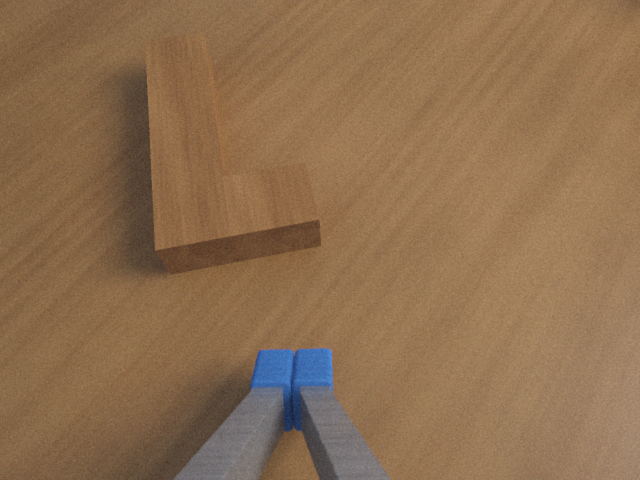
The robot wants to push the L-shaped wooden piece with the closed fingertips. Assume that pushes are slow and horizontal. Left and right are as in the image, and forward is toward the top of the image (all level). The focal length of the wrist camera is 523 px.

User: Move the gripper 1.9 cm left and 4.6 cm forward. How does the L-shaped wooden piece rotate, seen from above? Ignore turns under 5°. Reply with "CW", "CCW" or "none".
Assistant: none

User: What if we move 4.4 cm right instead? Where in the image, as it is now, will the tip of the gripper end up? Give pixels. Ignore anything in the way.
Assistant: (470, 370)
